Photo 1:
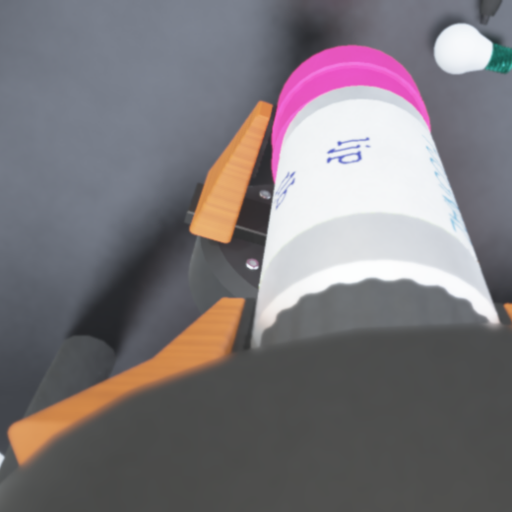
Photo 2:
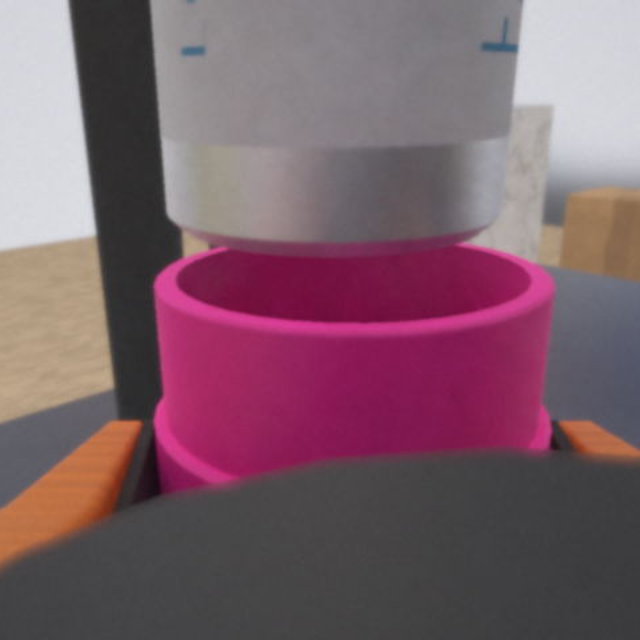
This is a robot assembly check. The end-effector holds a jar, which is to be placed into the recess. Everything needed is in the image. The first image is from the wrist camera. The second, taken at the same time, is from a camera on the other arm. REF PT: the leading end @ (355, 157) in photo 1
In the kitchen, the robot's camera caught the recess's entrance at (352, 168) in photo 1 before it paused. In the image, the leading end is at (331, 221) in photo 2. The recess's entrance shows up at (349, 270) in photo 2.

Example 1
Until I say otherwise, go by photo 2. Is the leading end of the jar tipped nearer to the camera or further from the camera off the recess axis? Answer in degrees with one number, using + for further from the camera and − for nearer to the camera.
+1
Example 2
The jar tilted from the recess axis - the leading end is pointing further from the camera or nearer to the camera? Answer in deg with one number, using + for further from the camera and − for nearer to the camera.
+1
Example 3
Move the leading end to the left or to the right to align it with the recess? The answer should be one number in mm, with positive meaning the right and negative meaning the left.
+2.3
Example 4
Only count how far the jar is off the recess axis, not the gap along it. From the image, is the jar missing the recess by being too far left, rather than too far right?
Yes
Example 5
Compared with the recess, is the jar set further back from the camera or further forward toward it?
Further back
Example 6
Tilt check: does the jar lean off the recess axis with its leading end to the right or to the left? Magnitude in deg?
left, 1°
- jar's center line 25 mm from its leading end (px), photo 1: (360, 206)
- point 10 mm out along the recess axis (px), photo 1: (354, 185)
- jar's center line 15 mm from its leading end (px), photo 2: (333, 98)
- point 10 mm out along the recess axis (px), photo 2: (350, 187)
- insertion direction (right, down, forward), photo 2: [0.02, 0.94, 0.34]
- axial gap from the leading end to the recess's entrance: 5.0 mm
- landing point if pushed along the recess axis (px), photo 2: (331, 260)
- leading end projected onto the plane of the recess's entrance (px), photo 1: (355, 149)
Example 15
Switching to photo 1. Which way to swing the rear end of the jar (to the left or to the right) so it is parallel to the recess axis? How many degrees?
0°
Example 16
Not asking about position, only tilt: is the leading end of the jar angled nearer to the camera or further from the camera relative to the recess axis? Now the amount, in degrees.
nearer, 1°
